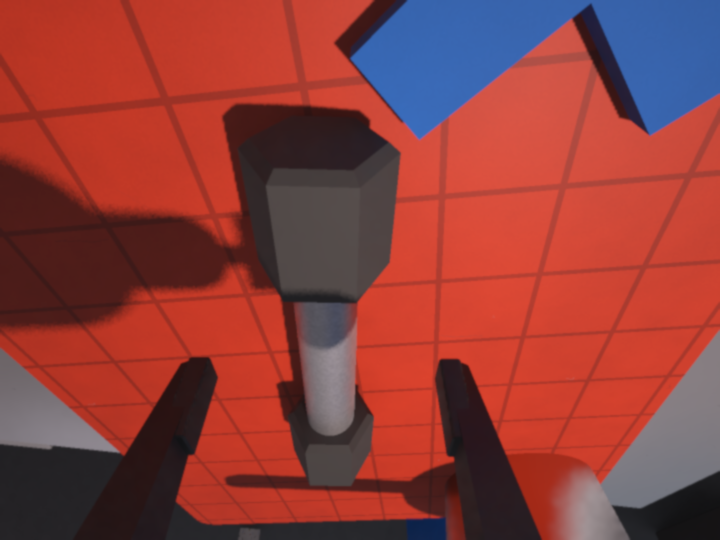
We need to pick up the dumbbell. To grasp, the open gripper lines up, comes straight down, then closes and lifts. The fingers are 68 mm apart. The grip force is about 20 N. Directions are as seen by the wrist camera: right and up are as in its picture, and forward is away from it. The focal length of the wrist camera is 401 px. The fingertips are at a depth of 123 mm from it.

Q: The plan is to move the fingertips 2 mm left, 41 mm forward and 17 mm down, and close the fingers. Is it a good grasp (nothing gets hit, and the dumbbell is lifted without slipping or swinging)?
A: No.

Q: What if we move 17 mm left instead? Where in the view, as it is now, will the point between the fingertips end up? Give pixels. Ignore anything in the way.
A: [270, 368]

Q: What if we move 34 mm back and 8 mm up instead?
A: [313, 370]

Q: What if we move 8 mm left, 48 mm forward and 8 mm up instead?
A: [316, 320]
